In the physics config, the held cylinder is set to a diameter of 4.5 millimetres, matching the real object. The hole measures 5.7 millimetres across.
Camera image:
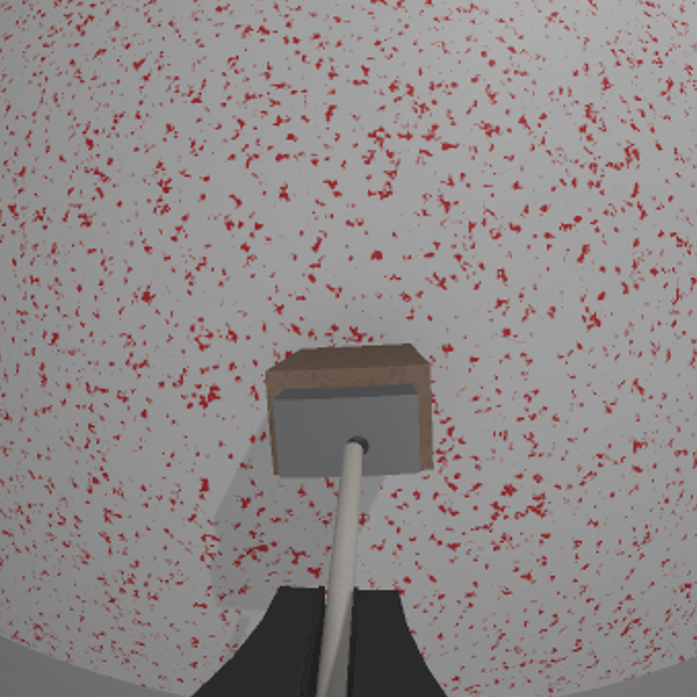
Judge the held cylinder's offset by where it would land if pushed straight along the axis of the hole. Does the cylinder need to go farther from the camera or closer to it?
Farther from the camera, by 3 mm.

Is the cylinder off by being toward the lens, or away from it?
Toward the lens, 3 mm.

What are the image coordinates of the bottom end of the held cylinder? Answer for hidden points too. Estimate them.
(353, 448)

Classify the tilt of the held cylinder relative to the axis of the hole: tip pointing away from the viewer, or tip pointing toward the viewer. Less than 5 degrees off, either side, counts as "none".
Toward

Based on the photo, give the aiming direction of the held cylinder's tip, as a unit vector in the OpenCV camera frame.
[0.02, -0.33, 0.94]

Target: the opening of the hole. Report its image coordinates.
(357, 446)

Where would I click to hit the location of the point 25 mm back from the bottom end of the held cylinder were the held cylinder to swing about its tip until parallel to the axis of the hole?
(347, 490)

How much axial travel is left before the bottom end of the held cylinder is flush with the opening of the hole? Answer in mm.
12 mm

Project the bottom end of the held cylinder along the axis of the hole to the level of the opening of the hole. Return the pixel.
(355, 434)

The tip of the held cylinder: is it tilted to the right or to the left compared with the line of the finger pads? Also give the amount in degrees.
1 degree right

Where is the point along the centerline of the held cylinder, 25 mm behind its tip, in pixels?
(346, 528)

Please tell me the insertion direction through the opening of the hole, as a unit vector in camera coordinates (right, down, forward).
[0.01, 0.01, 1.00]
